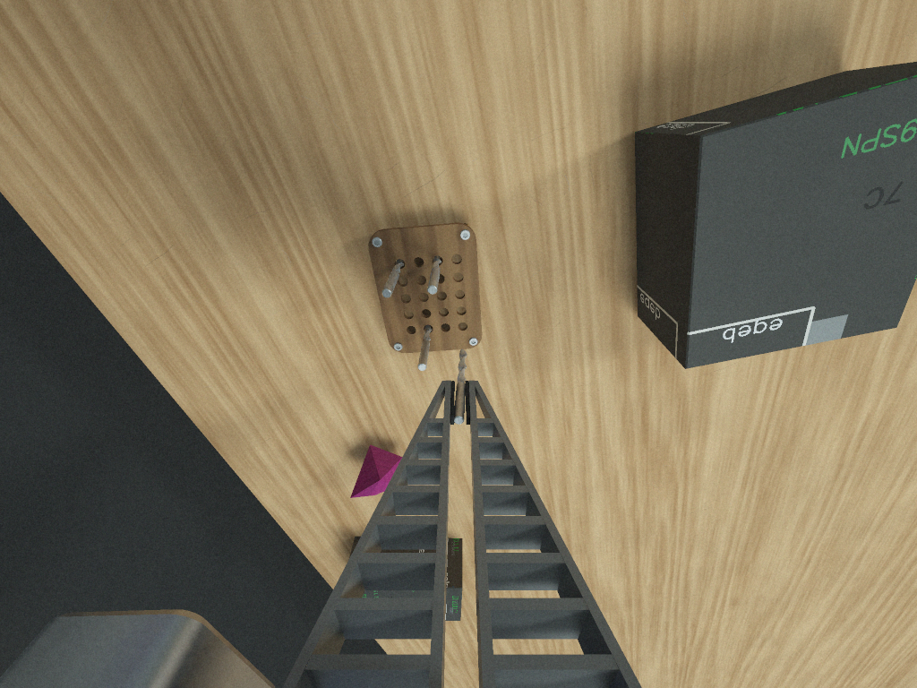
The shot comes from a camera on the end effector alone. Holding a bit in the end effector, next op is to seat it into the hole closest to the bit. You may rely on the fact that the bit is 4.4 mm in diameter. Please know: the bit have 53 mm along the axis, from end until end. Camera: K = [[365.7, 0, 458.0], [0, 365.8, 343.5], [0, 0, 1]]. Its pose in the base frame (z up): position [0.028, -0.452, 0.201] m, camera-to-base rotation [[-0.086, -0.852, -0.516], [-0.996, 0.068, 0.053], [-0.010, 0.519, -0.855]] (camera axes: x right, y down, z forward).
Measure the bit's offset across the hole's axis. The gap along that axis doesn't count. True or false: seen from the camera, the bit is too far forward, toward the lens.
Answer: False

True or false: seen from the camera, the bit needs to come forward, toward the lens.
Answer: True

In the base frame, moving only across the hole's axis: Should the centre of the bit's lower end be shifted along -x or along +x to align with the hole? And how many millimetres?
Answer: +x, 2 mm

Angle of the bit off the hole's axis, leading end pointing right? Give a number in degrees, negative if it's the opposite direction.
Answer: 2

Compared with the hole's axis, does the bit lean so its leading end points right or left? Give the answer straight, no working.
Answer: Right

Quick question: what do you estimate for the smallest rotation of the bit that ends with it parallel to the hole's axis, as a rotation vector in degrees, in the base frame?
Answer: [2, -1, 0]

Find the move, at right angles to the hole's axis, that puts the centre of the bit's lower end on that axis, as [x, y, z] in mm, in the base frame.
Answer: [1.6, 0.4, 0.0]

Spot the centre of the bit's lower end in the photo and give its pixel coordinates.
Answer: (463,351)

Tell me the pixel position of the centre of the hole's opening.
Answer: (462,326)

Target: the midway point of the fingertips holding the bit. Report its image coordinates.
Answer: (460,384)

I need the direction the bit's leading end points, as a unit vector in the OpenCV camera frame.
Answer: [0.05, -0.51, 0.86]

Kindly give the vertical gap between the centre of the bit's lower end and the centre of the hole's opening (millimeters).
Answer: 25 mm

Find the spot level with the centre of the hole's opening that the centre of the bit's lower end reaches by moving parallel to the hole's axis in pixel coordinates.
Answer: (463,328)
